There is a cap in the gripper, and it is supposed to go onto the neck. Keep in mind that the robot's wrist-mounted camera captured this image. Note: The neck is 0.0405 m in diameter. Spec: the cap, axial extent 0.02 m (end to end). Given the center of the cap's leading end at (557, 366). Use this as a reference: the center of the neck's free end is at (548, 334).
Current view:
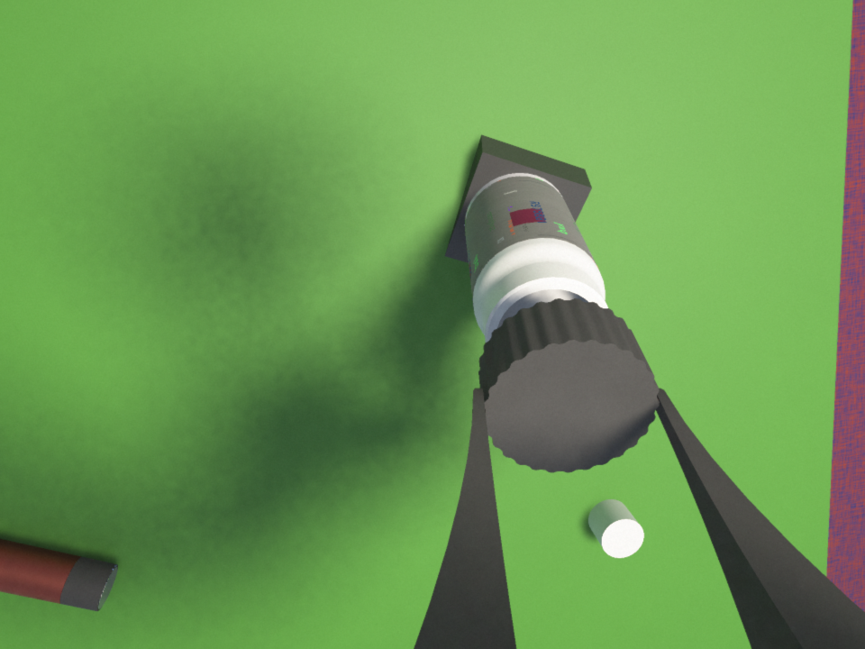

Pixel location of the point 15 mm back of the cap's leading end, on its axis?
(567, 399)
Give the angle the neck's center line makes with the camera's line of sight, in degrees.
36
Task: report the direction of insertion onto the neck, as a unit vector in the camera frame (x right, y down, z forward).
[-0.01, -0.55, 0.83]
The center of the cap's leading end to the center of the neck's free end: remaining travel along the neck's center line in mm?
17.0 mm
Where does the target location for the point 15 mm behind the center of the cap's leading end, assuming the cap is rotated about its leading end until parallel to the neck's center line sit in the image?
(567, 399)
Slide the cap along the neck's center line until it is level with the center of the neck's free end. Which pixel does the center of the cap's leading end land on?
(548, 334)
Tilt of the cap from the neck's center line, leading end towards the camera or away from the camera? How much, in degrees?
0 degrees
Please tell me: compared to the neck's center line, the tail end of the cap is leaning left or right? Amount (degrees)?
0 degrees
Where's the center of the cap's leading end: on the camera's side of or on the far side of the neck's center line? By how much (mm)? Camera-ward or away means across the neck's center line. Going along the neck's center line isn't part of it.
0.0 mm
